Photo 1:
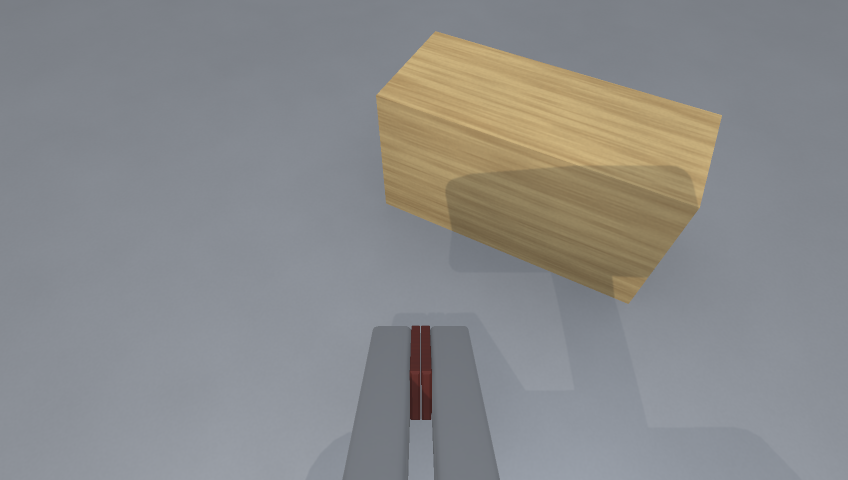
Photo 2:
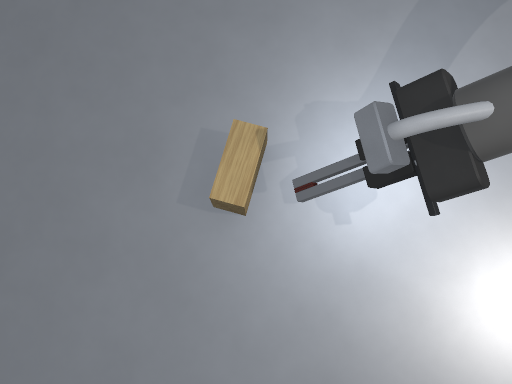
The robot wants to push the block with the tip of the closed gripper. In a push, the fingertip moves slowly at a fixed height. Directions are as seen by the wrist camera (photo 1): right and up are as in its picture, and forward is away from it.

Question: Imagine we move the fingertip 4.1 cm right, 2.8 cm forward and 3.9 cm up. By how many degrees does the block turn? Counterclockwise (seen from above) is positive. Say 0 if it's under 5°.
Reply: 30
